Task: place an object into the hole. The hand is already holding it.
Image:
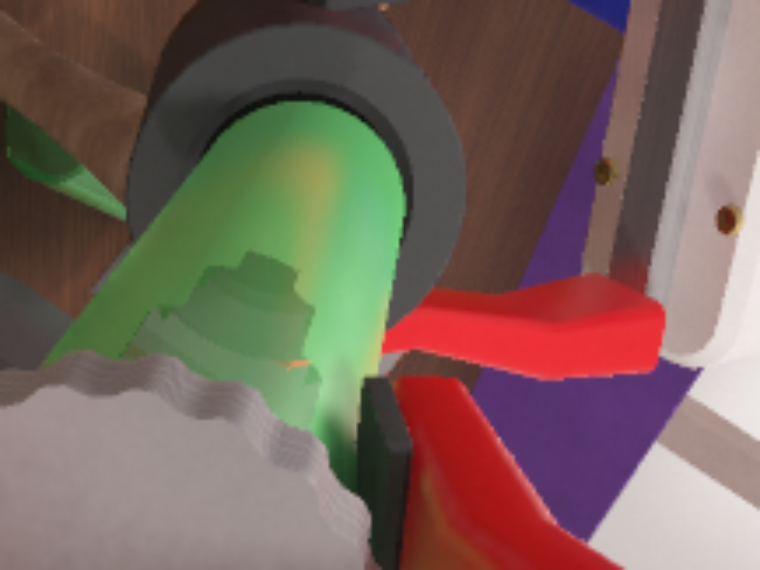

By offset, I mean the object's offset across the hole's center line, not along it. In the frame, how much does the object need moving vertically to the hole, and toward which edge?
1 mm, toward the bottom edge

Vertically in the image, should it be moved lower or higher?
Lower

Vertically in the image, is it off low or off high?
High

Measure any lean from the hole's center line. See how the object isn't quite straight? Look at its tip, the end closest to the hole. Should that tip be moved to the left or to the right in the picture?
Left
